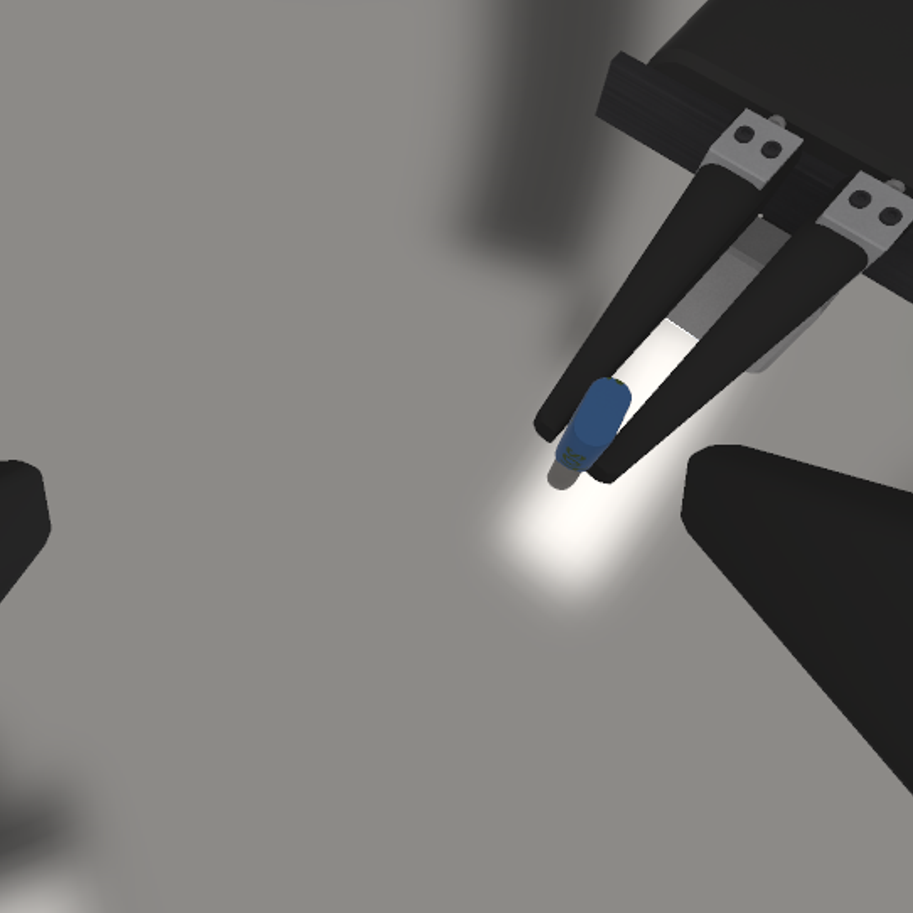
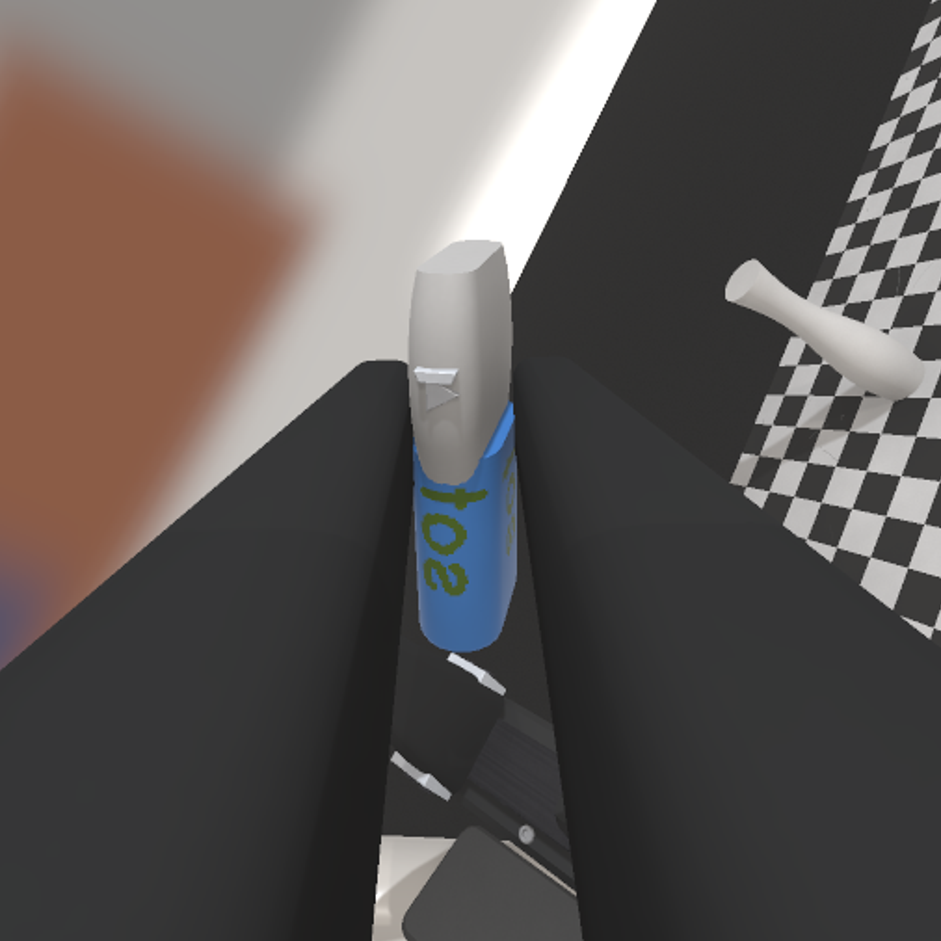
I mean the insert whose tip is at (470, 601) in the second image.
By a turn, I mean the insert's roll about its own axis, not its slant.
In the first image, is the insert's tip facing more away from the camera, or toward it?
toward

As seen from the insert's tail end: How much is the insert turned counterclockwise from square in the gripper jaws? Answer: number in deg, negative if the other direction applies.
-14.2

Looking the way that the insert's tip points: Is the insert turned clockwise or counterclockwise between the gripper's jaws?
clockwise

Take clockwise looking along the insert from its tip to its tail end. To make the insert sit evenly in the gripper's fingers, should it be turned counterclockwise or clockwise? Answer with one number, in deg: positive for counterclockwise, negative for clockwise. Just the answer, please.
-14.2

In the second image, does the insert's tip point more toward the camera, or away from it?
away

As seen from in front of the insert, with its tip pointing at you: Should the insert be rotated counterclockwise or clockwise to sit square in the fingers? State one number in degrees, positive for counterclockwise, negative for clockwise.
-14.2
